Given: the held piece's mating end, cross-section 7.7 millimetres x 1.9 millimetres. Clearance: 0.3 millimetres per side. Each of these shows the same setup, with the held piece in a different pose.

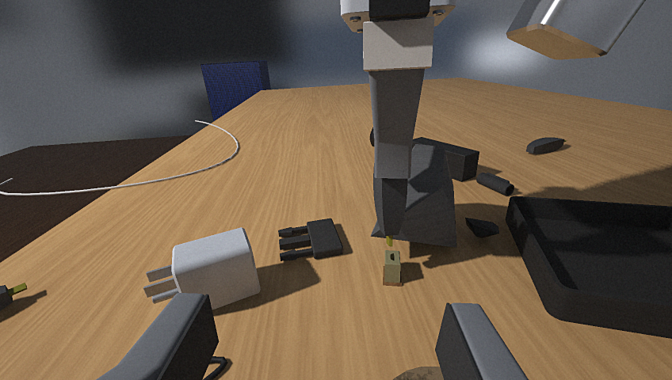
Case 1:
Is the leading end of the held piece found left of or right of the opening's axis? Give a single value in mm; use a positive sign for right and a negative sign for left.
-2
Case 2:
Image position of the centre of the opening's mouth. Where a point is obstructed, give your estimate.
(392, 256)
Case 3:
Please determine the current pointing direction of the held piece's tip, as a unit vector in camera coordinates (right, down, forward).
[0.03, 0.98, 0.21]

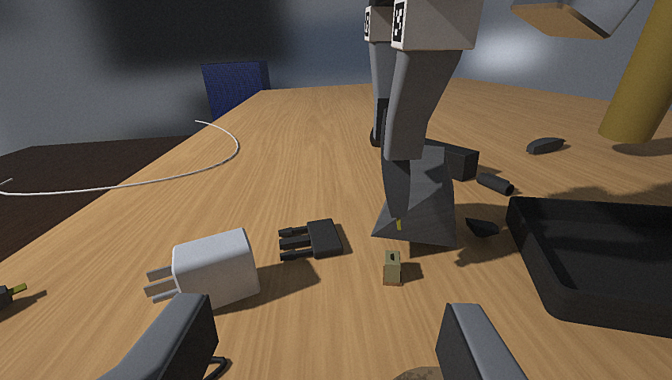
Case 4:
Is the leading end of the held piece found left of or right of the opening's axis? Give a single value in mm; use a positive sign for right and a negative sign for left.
3
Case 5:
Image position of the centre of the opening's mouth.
(392, 256)
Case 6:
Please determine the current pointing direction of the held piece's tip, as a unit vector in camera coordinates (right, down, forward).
[0.09, 0.99, 0.13]

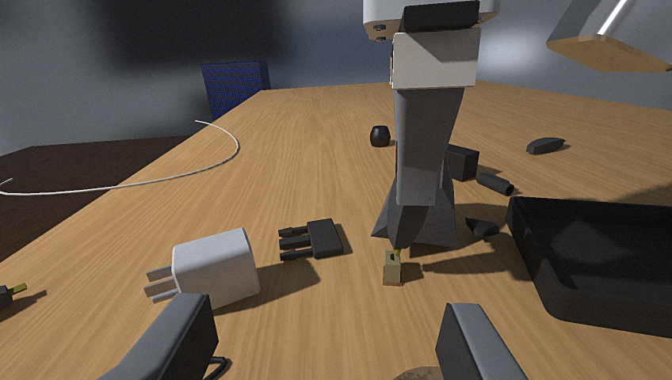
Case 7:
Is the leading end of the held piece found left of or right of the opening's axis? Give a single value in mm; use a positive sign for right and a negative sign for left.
2
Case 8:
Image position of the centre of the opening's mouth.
(392, 256)
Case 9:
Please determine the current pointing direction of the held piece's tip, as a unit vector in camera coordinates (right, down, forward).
[-0.07, 0.83, 0.56]

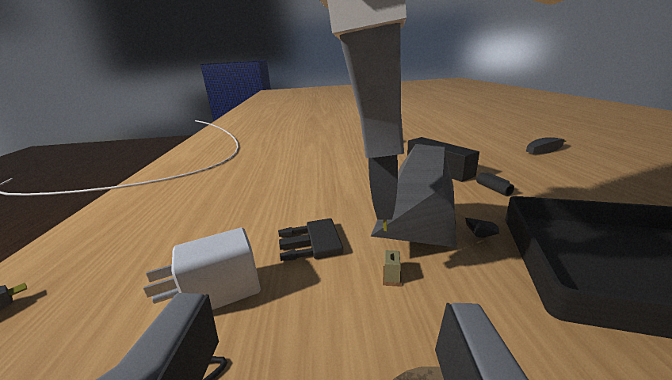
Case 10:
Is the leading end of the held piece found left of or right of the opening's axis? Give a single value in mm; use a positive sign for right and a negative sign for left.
-5
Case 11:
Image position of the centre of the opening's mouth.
(392, 256)
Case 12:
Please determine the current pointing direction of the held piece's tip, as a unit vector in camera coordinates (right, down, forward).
[0.07, 0.96, 0.28]

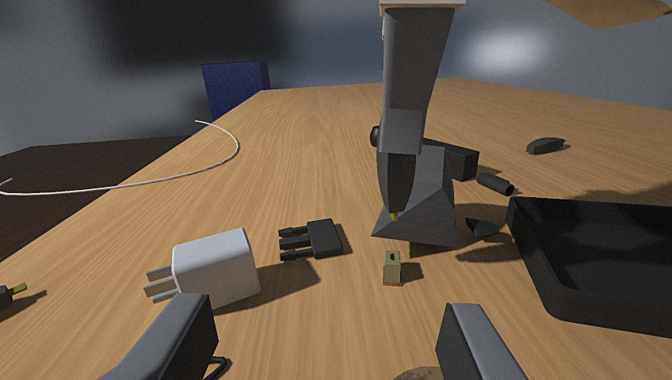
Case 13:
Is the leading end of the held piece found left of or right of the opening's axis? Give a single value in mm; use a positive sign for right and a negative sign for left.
0
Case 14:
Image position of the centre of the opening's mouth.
(392, 256)
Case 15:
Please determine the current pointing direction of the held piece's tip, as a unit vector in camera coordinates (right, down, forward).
[0.07, 0.85, 0.52]
